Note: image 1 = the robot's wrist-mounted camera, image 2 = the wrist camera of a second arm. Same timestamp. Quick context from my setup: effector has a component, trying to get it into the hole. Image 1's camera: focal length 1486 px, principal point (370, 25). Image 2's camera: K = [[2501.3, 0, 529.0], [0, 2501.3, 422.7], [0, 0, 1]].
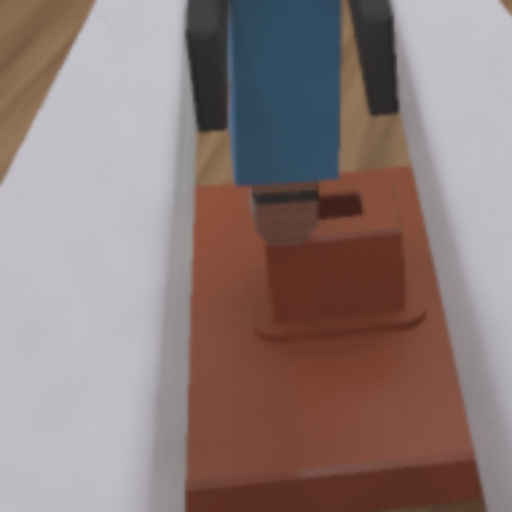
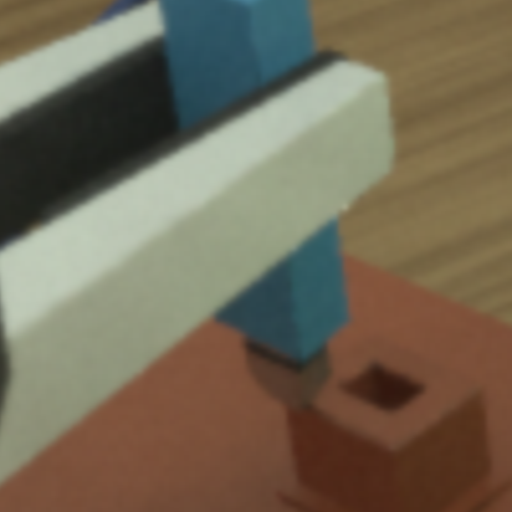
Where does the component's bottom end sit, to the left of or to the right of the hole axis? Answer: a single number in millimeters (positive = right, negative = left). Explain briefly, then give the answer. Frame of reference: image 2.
Tip at (293, 397), hole at (382, 386)
Gap along the axis ≈ 0.3 mm
Pushed straight in, it lands at (294, 401)
Its miss has a component of 88.7 px left
Scale that way ≈ 11.42 px/mm
Offset = 88.7 / 11.42 = 7.8 mm
=> -7.8

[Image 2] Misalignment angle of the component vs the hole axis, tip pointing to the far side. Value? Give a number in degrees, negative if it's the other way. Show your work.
Tip at (293, 397)
30 mm back along its center line: (250, 115)
If it were straight, that would be at (244, 96)
The difference has a component of 17.5 px to the near side
At about 6.0 px/mm, that's 17.5 / 6.0 = 2.9 mm
Its top leans asin(2.9 / 30) = 6° that way, so its tip points to the far side
=> 6

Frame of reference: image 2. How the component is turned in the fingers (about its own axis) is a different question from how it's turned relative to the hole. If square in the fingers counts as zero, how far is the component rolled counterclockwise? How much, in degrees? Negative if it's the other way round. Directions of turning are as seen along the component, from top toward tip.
4
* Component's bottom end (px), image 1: (284, 239)
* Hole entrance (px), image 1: (329, 205)
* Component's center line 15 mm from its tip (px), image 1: (283, 110)
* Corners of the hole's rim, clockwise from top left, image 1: (296, 197), (359, 191), (363, 214), (298, 220)
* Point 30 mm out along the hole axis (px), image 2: (340, 86)
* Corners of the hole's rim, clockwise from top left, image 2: (337, 386), (372, 362), (427, 387), (391, 412)
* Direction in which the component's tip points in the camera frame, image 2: [0.05, 0.74, 0.67]
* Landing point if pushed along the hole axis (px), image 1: (284, 241)

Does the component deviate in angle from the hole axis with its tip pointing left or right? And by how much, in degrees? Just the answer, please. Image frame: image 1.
Left, 5°
